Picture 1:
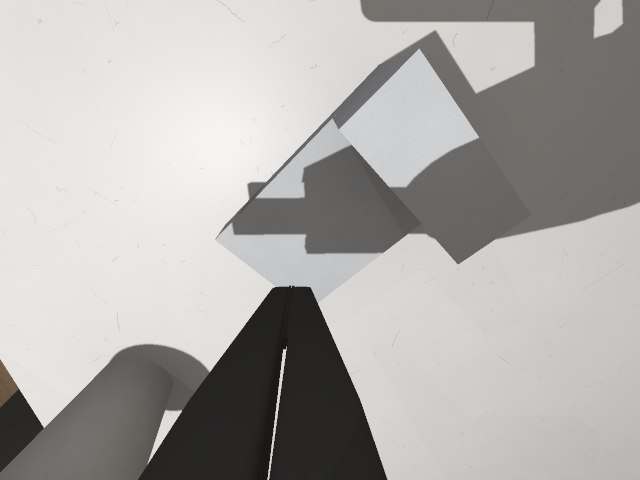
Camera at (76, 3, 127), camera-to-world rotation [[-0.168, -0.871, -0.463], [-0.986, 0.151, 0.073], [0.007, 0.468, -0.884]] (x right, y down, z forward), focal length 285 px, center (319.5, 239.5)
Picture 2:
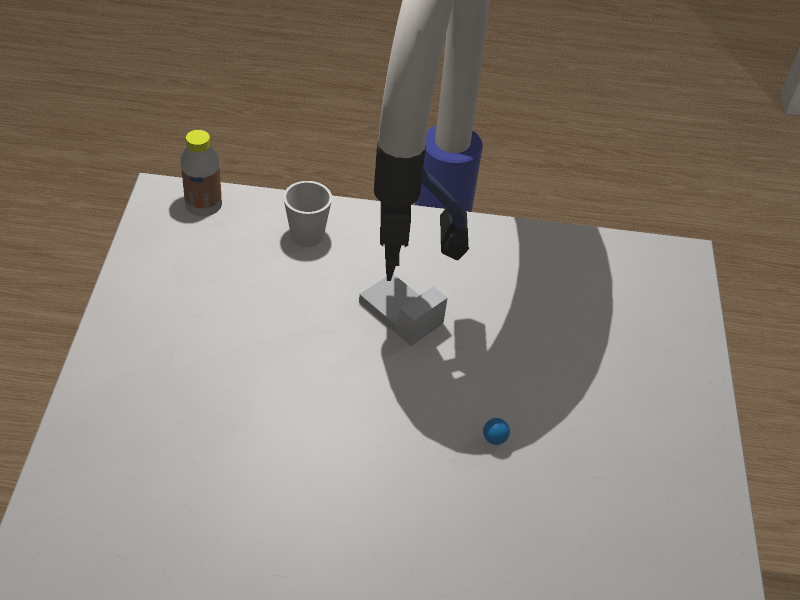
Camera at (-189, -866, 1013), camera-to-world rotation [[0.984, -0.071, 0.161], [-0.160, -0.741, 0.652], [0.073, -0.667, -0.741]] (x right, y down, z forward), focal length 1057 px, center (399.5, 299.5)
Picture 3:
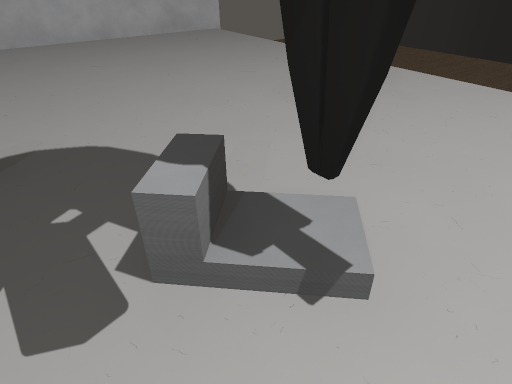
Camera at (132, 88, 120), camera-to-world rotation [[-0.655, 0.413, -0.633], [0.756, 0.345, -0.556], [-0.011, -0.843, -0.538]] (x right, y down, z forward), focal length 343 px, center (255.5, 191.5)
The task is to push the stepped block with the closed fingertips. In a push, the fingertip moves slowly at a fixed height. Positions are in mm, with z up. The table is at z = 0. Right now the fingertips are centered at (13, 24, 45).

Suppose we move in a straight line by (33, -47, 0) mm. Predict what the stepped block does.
It slides along with almost no turn.

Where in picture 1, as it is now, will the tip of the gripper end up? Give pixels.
(423, 181)

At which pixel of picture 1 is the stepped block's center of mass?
(362, 192)

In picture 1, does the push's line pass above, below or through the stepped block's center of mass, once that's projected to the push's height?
Through it
